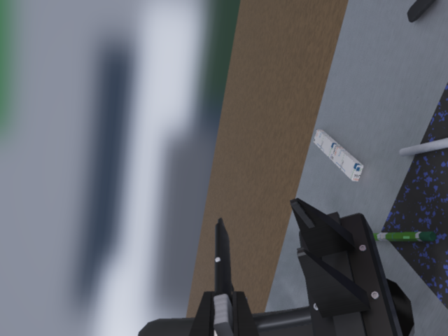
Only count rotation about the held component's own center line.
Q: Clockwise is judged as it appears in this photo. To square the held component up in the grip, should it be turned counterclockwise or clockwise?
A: Clockwise
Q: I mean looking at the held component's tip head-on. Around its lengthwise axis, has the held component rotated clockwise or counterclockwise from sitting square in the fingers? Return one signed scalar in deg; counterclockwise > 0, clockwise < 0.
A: -16
